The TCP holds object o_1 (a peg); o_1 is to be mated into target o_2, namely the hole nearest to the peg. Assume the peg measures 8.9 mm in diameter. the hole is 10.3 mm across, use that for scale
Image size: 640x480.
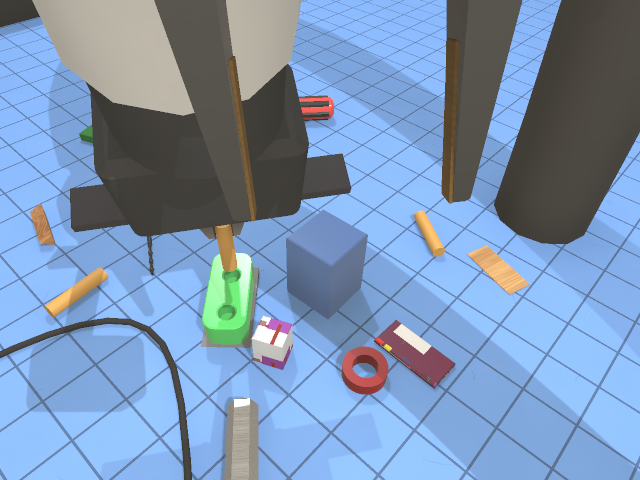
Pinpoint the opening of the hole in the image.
(231, 274)
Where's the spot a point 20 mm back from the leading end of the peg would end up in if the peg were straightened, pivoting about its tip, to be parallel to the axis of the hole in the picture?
(226, 244)
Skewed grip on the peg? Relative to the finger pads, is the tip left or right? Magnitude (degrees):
0°
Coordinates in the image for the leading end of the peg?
(230, 265)
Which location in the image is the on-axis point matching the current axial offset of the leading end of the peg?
(230, 267)
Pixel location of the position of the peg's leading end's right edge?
(237, 264)
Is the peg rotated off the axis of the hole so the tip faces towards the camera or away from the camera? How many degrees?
0°
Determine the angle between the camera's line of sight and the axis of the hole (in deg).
36
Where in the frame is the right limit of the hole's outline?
(240, 273)
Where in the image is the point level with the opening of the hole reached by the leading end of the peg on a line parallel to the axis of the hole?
(231, 273)
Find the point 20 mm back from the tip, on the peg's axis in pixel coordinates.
(226, 244)
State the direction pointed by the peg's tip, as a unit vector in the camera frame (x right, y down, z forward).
[-0.03, 0.64, 0.77]
